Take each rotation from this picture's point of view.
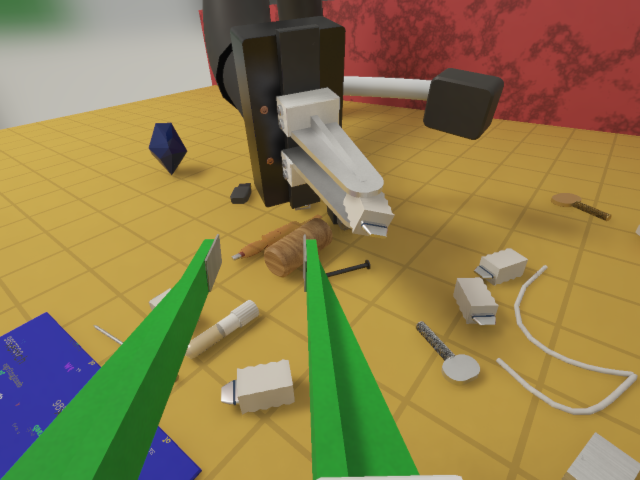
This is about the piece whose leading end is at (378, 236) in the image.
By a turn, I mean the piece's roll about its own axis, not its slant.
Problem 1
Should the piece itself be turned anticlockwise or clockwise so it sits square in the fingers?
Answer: Anticlockwise
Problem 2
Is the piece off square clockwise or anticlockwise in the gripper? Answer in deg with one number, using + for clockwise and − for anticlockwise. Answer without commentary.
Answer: 19
